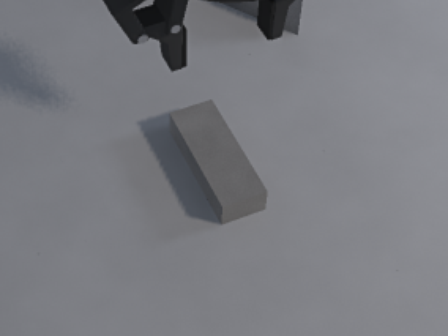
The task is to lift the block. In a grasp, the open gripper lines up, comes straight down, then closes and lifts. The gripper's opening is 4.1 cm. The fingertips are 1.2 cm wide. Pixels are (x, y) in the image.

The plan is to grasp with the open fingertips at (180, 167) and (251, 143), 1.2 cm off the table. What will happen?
It's held firmly, and lifts cleanly.
